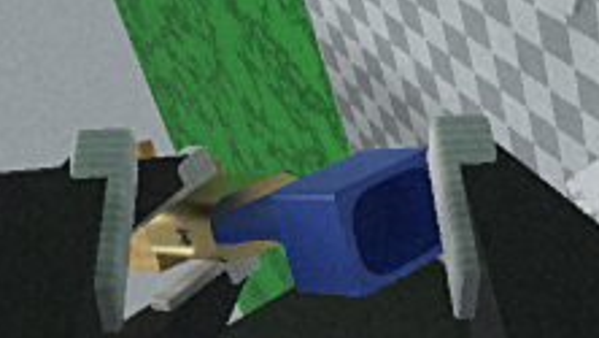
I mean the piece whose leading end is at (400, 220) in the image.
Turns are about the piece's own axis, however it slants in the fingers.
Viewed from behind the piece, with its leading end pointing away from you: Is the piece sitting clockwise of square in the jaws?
no
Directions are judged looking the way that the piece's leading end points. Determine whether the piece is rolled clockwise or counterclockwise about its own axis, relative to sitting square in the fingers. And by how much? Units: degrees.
11° counterclockwise
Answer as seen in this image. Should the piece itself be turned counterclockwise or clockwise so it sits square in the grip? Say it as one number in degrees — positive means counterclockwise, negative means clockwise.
11
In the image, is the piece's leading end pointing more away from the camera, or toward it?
toward
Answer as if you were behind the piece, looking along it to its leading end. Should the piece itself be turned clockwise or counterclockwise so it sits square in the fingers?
clockwise
